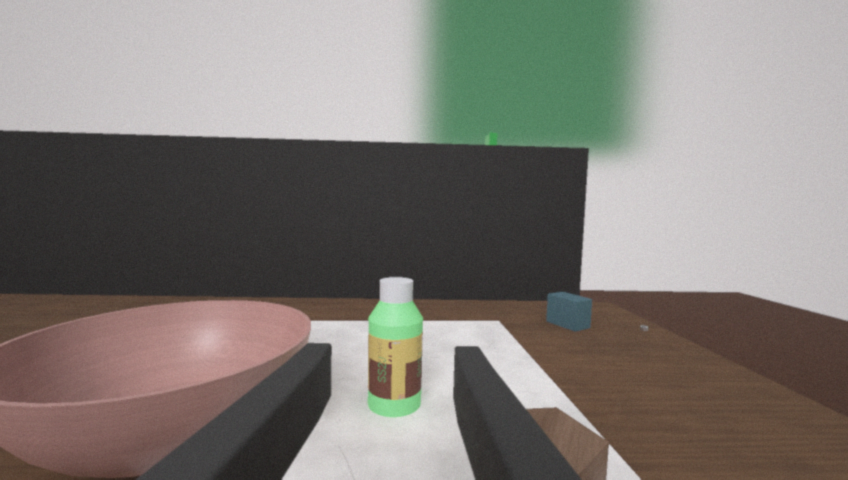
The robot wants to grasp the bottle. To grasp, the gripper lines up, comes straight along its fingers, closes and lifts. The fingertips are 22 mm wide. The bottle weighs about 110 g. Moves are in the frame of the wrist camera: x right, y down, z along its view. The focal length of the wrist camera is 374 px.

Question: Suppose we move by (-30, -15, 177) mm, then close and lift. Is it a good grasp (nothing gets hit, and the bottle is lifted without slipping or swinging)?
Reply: No

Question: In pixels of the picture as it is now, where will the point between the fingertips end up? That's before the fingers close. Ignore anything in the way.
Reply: (375, 282)

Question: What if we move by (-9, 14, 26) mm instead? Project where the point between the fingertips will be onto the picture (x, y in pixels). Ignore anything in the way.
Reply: (377, 382)

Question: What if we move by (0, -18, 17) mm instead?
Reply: (396, 314)

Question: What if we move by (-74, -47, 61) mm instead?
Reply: (266, 247)

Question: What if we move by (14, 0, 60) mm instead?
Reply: (427, 333)
